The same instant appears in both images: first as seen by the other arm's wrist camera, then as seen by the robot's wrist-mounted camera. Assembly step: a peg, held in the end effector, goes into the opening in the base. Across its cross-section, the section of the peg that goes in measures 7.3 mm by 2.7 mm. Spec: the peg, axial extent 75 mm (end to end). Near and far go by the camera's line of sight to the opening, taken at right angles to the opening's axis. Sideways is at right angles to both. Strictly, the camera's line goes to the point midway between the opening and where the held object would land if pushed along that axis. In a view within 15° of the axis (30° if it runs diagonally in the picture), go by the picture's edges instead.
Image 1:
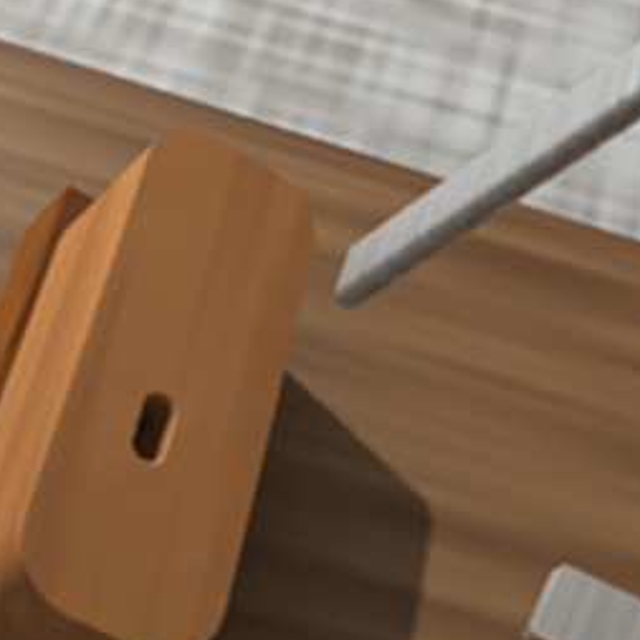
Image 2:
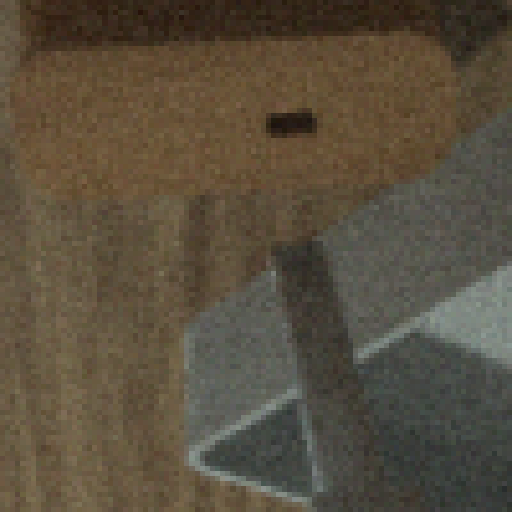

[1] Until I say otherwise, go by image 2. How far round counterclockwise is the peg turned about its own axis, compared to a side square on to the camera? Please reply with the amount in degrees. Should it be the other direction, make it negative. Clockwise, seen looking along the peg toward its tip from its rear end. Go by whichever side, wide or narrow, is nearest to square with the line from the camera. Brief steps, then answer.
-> Across its tip, its midline runs from (268, 252) to (325, 249)
Square to the camera, that would run from (269, 257) to (325, 244)
So it's rolled about 12° clockwise
So: -12

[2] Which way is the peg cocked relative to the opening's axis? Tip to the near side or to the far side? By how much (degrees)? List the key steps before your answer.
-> Tip at (297, 250)
30 mm back along its center line: (330, 391)
If it were straight, that would be at (306, 389)
The difference has a component of 4.1 px to the far side
At about 7.61 px/mm, that's 4.1 / 7.61 = 0.5 mm
Its rear end leans asin(0.5 / 30) = 1° that way, so its tip points to the near side
So: Near side, 1 degree

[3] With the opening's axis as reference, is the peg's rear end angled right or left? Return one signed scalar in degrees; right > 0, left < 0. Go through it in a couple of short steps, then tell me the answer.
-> Tip at (297, 250)
30 mm back along its center line: (330, 391)
If it were straight, that would be at (306, 389)
The difference has a component of 23.7 px right
At about 9.29 px/mm, that's 23.7 / 9.29 = 2.6 mm
Its rear end leans asin(2.6 / 30) = 5° that way, so its tip points left
So: 5
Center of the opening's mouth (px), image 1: (154, 427)
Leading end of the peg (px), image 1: (353, 277)
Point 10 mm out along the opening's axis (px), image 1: (199, 393)
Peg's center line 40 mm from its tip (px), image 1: (617, 96)
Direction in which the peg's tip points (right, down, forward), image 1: [-0.52, 0.42, 0.74]
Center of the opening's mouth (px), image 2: (292, 124)
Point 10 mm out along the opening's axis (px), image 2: (294, 152)
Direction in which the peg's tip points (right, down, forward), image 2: [-0.09, -0.50, 0.86]
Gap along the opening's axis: 39.1 mm
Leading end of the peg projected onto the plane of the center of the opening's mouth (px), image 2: (288, 122)
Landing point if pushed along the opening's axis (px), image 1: (158, 424)

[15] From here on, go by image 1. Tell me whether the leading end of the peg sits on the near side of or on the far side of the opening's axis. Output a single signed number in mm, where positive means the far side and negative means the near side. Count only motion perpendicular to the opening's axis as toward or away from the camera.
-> 0.6

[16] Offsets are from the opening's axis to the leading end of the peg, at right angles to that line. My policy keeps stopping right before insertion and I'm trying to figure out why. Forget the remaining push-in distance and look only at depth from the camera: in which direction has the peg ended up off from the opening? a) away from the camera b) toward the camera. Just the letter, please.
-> a
